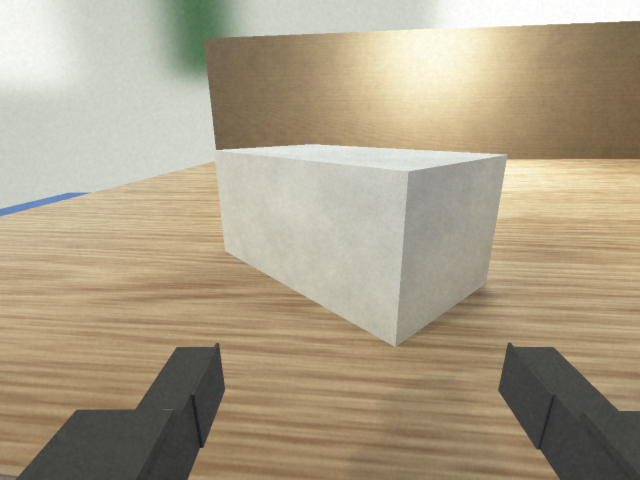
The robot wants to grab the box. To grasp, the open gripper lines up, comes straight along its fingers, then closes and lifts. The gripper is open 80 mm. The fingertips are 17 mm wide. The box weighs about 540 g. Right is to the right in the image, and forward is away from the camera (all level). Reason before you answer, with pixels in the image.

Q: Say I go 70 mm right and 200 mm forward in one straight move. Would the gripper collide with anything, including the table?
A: Path of the gripper's tip: (361, 366) to (416, 204)
Height above the table: 49 mm to 49 mm
After 115 mm, a finger hits the box at (336, 227).
Answer: Yes.
